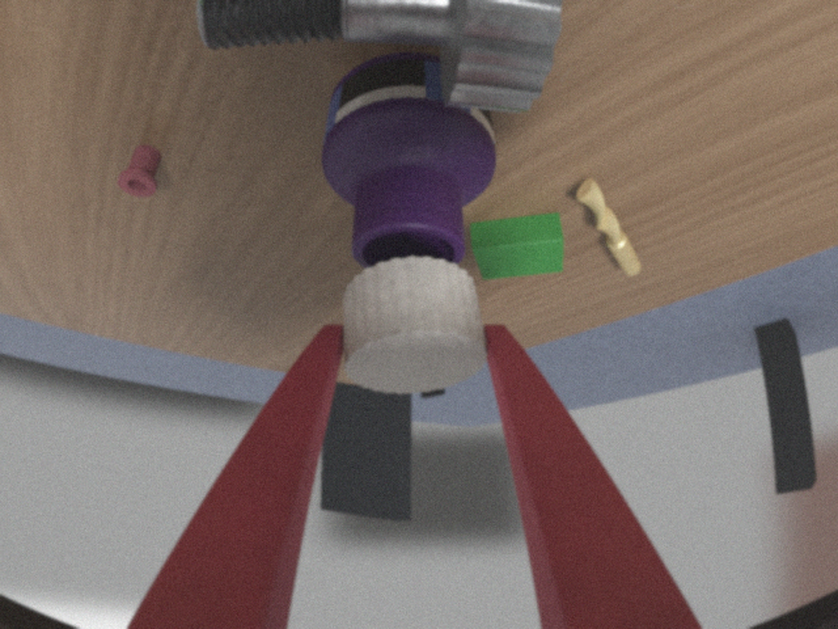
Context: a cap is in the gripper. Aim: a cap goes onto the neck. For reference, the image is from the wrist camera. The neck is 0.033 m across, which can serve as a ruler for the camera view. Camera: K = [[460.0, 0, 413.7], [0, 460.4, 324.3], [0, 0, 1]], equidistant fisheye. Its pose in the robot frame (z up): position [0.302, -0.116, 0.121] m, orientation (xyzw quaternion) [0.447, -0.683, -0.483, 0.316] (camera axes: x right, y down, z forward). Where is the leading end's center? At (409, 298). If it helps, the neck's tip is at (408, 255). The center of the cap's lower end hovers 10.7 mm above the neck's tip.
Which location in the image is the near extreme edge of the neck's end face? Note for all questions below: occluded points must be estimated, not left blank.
(408, 226)
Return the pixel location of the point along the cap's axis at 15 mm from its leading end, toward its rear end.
(414, 343)
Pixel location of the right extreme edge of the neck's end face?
(462, 255)
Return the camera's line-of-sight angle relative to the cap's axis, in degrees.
57
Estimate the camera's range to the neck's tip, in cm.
13.4 cm
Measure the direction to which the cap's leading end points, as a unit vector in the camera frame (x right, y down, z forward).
[-0.09, -0.86, 0.50]
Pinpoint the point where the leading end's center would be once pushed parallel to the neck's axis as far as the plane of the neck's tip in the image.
(409, 265)
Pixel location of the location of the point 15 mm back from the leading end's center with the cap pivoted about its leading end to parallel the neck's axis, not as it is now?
(409, 347)
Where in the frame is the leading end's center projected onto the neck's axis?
(408, 289)
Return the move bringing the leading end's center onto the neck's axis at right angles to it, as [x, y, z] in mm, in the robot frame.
[6.1, -2.3, 0.0]
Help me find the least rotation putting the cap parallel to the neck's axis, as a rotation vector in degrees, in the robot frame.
[-9, -8, 0]
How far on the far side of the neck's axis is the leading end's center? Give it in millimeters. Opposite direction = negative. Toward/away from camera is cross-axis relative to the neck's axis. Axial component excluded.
+6.5
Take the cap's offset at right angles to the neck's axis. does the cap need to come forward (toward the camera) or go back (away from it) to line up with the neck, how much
forward, 6.5 mm
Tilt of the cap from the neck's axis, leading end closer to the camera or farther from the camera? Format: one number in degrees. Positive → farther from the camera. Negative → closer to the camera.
+11
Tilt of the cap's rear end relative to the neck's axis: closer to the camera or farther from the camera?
closer
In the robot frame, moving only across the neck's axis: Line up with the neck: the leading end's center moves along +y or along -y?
-y
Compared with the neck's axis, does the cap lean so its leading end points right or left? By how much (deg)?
5° left
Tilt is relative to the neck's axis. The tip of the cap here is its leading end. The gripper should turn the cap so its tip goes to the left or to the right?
So the tip goes to the right.
